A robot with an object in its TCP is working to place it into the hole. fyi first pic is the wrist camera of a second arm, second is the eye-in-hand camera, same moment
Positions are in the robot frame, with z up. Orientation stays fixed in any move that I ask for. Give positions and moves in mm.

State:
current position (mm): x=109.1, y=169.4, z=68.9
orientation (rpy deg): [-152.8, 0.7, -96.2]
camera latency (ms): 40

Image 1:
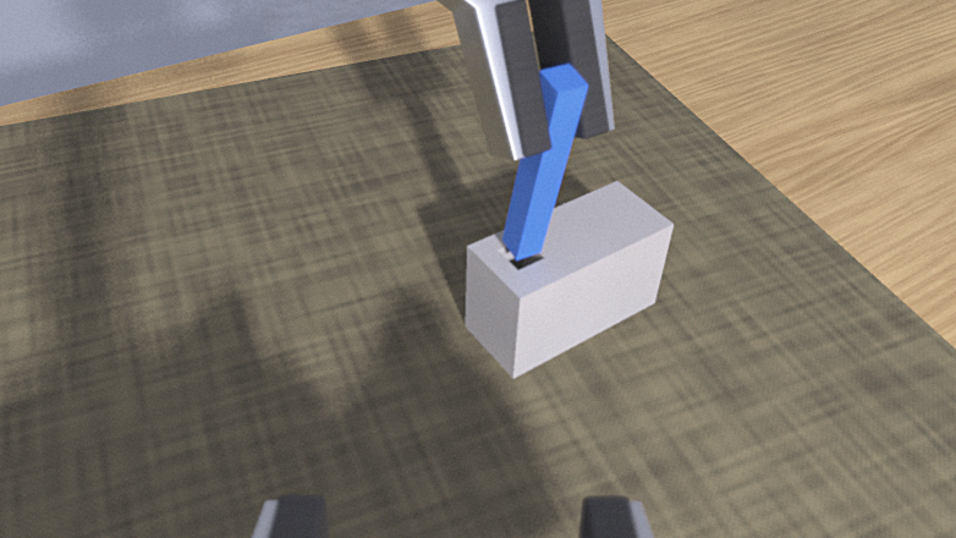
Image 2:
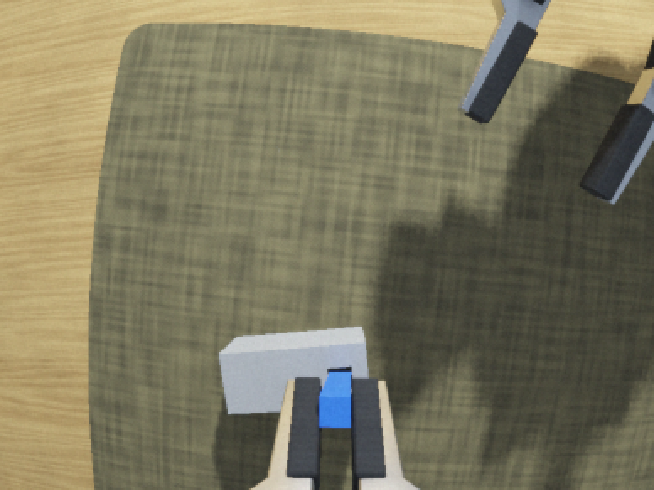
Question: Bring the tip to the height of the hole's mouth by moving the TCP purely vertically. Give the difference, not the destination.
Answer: x=0.0, y=0.0, z=-2.5
